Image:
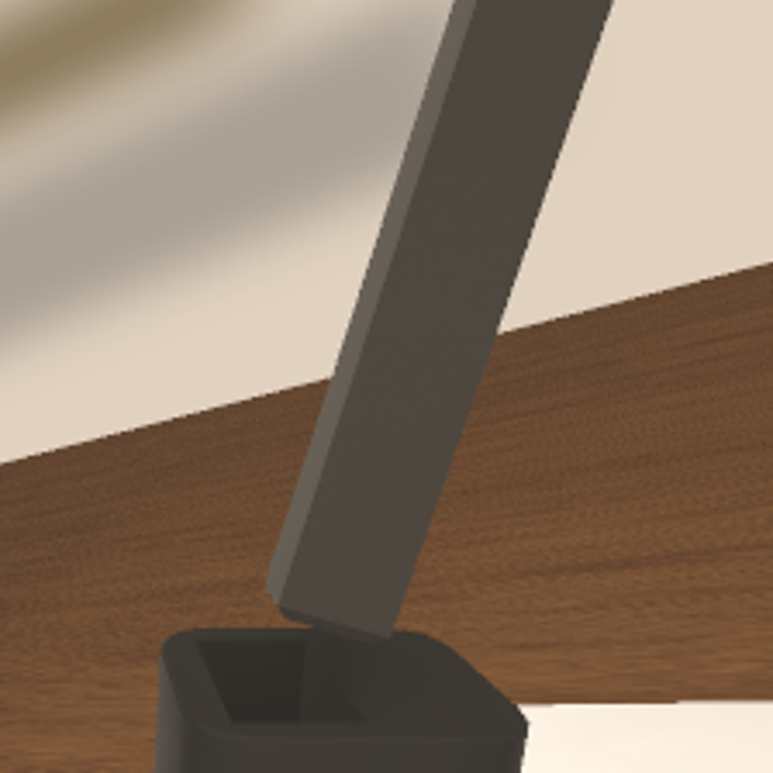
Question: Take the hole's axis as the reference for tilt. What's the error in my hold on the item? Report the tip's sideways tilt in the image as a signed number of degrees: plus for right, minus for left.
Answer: -12°

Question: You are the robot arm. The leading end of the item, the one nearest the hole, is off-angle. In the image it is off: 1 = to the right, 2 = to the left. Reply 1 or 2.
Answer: 2

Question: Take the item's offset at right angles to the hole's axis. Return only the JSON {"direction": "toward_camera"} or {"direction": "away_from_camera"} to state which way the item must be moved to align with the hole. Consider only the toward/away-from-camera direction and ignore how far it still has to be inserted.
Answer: {"direction": "toward_camera"}

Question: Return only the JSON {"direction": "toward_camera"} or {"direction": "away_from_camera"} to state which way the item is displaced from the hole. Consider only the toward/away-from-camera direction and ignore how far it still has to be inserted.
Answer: {"direction": "away_from_camera"}

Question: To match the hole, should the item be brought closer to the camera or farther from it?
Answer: Closer

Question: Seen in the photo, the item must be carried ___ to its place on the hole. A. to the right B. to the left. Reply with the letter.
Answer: B

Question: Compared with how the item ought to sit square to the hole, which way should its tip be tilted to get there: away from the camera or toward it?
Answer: Away from the camera
